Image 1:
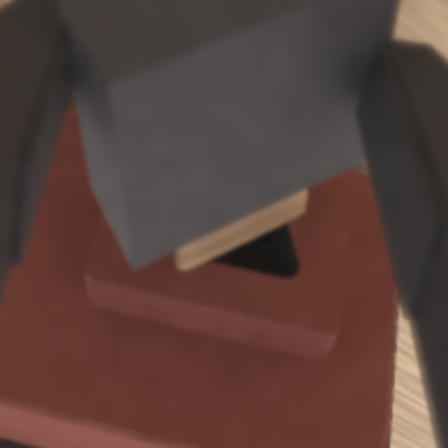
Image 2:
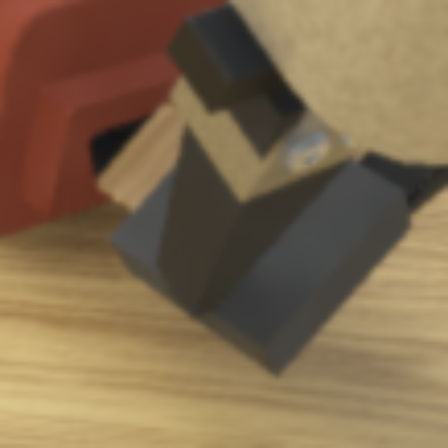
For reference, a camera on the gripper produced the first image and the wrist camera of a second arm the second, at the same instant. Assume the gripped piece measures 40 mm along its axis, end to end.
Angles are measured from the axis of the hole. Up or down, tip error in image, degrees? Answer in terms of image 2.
Down 2°
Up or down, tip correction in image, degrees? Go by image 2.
Up 2°
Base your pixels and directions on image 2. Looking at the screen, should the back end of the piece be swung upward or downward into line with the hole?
downward
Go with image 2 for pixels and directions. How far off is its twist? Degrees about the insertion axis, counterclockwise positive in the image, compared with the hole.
+39
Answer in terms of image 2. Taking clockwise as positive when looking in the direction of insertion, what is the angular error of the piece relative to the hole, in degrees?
-39°
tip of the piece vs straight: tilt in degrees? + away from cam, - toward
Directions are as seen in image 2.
-4°
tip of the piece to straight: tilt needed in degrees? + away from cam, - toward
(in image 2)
+4°
